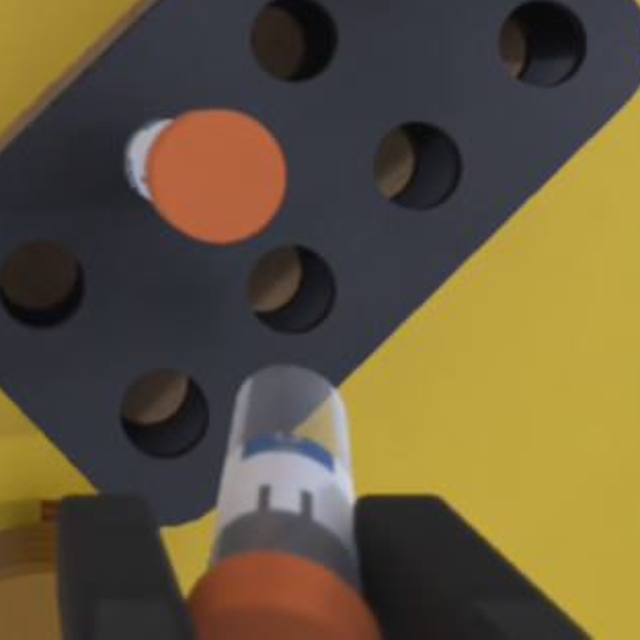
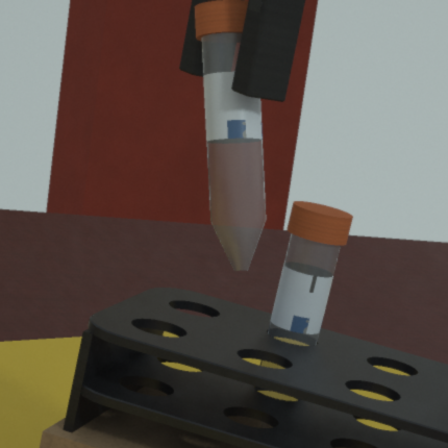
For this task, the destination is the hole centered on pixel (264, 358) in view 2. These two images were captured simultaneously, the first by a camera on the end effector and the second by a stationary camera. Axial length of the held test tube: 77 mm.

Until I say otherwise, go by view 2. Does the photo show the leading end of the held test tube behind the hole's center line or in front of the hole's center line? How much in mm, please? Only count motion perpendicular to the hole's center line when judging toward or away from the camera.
1 mm behind

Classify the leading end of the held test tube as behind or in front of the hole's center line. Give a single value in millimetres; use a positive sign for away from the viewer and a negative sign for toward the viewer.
1

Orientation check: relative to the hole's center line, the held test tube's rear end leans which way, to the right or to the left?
left

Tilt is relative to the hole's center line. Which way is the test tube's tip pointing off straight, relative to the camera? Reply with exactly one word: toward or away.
toward

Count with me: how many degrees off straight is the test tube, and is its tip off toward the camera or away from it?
11 degrees, toward the camera.
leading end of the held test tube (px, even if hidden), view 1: [291, 379]
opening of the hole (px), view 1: [291, 289]
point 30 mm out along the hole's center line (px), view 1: [349, 323]
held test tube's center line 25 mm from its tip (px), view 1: [288, 448]
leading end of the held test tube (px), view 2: [240, 270]
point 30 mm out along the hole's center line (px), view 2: [287, 262]
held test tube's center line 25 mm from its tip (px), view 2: [236, 185]
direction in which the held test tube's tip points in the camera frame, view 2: [0.04, 1.00, 0.04]
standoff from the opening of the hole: 24 mm
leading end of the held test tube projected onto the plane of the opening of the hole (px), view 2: [223, 348]
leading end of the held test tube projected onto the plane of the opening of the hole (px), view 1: [252, 344]
